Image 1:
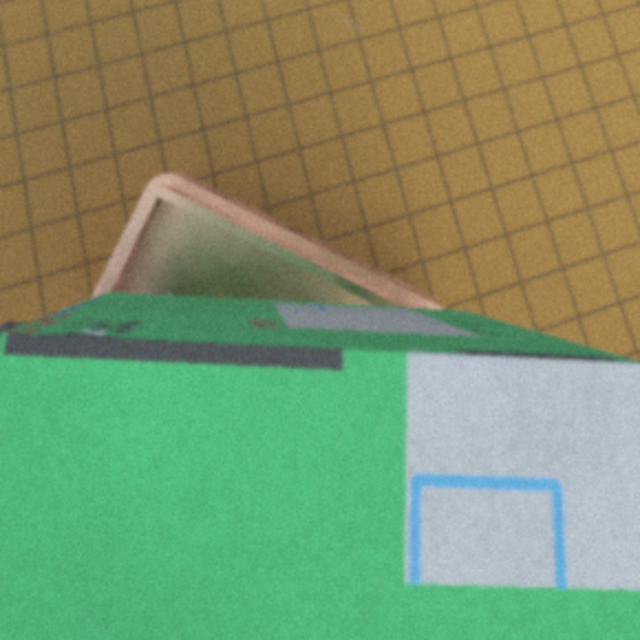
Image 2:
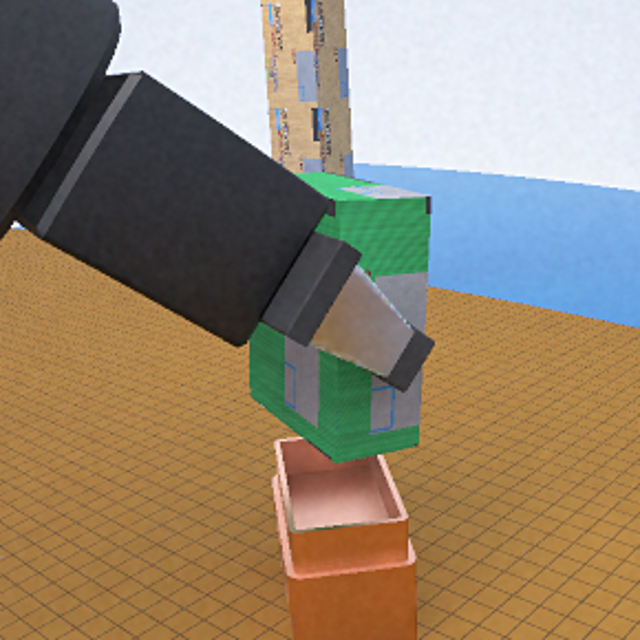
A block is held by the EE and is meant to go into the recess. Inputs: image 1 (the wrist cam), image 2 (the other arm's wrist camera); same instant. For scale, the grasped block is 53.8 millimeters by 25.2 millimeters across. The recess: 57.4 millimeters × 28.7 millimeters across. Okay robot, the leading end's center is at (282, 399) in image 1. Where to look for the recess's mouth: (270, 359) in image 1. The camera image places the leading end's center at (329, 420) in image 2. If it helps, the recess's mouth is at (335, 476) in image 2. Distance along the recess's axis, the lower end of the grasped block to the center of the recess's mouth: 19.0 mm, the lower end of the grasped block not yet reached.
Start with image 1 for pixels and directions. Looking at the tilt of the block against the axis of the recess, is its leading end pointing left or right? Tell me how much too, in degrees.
1.1° left
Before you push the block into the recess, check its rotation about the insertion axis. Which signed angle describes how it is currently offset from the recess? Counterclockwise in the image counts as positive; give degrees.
+21.2°
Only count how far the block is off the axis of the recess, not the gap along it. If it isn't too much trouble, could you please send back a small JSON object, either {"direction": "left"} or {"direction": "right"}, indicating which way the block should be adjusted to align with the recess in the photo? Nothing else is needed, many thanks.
{"direction": "left"}
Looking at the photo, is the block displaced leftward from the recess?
No
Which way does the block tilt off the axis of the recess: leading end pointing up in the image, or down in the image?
down
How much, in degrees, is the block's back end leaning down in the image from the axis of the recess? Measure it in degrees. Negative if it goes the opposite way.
-4.4
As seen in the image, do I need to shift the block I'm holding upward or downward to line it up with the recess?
upward
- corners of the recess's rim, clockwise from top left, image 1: (157, 196), (461, 348), (395, 539), (71, 371)
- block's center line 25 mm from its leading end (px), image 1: (292, 432)
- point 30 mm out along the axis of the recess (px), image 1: (273, 406)
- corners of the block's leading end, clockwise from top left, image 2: (250, 397), (323, 384), (418, 446), (335, 464)
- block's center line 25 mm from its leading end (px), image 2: (330, 335)
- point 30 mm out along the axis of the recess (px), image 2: (328, 381)
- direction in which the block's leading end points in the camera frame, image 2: [-0.02, 0.89, 0.46]
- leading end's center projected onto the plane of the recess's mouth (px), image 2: (333, 479)
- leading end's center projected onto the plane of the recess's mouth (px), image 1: (279, 370)
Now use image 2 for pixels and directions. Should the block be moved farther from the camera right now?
Yes
